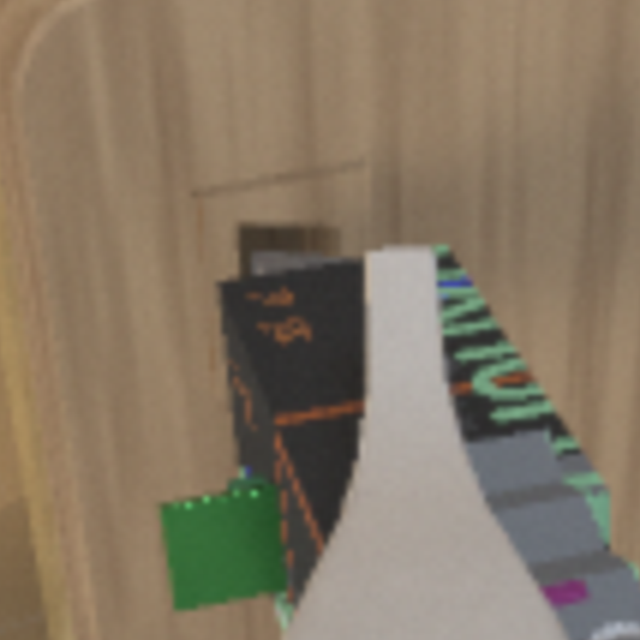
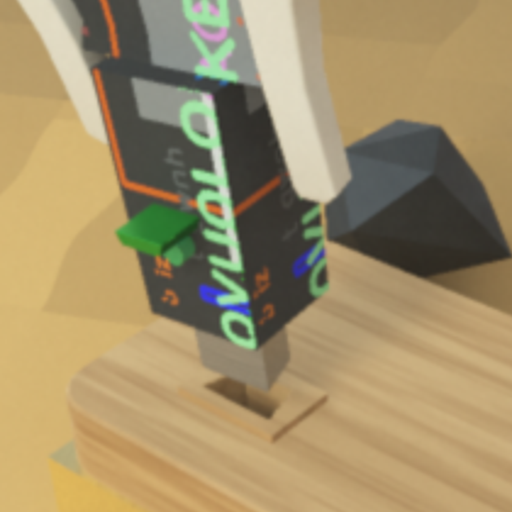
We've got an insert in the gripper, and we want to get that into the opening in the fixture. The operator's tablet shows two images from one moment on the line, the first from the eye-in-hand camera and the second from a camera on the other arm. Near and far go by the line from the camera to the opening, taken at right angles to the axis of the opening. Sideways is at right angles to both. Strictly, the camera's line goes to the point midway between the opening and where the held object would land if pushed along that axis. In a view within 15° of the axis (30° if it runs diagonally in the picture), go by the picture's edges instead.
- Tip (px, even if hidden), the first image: (309, 315)
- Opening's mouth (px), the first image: (292, 288)
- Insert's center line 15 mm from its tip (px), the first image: (349, 398)
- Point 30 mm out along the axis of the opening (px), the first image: (410, 483)
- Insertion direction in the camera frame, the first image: [-0.40, -0.57, 0.72]
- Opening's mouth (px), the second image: (252, 389)
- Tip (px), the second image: (251, 366)
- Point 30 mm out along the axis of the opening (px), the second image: (248, 226)
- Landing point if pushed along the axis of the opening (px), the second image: (252, 389)
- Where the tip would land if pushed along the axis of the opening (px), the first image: (292, 288)

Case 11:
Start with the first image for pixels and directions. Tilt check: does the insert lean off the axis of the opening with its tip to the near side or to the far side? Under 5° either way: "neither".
Far side

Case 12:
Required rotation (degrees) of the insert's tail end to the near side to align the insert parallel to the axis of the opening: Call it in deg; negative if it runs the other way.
-7.5

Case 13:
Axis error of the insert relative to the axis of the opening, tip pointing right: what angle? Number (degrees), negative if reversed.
2.6
